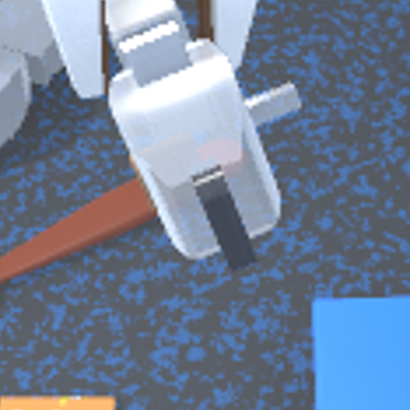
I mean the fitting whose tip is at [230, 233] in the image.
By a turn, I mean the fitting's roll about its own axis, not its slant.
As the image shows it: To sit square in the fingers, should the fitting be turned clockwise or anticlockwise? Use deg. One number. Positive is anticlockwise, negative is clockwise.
-18.0

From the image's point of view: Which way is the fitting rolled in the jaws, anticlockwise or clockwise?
Anticlockwise

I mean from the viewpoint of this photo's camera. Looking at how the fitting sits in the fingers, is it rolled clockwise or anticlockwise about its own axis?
Anticlockwise

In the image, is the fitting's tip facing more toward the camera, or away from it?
Toward
